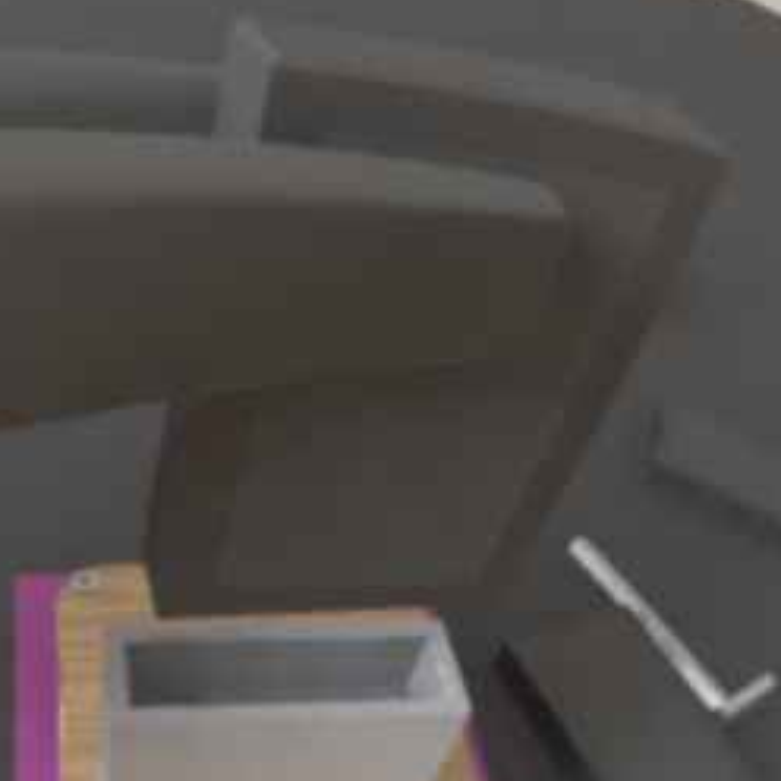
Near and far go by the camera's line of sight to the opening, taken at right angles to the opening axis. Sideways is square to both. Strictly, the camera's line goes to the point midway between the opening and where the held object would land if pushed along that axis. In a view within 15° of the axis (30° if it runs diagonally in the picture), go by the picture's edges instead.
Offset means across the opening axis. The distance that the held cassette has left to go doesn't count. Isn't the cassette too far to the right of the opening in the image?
Yes
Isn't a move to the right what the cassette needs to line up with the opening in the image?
No
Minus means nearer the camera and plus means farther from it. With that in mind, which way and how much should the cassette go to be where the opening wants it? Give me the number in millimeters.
+1.9 mm
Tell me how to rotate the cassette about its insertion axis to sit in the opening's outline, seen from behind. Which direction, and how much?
Clockwise, 5 degrees
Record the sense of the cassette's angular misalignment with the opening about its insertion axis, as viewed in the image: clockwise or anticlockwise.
anticlockwise
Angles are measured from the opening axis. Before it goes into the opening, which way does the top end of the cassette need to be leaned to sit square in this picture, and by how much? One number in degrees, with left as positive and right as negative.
4°
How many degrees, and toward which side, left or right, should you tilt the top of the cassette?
4 degrees, left
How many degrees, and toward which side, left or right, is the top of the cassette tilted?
4 degrees, right
